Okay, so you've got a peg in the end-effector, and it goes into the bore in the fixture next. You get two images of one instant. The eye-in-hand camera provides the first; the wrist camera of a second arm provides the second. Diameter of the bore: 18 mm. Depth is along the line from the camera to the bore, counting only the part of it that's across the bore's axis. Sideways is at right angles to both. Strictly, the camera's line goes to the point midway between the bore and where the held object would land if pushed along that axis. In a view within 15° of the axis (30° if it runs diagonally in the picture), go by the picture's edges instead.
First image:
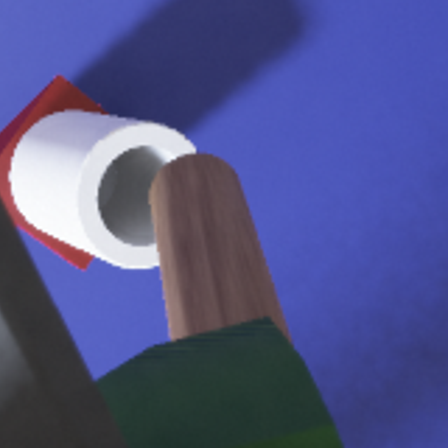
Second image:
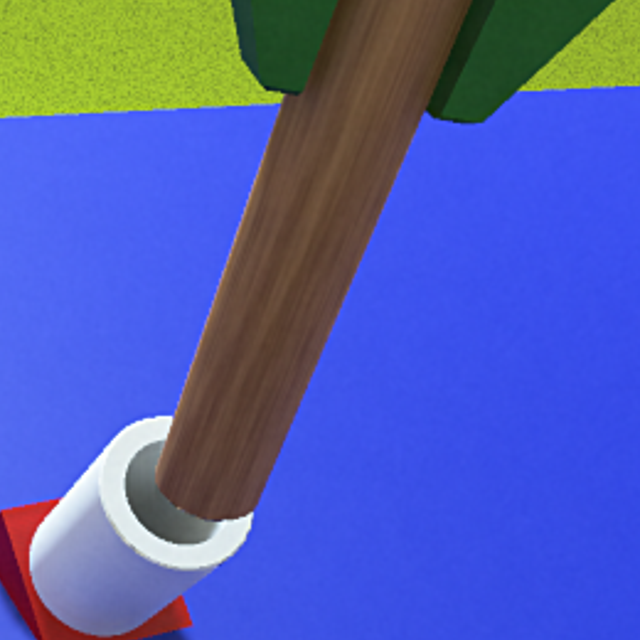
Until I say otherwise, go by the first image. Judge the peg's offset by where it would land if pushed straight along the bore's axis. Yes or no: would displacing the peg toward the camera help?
Yes

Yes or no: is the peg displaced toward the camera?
No

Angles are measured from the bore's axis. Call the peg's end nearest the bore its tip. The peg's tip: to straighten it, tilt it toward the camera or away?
Toward, by 14.2°.

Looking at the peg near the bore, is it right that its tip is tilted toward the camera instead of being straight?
No

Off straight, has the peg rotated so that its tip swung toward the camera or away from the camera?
Away from the camera

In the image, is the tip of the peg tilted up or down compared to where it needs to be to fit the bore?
up

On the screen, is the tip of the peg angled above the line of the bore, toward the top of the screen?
Yes

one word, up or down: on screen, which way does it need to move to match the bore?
down
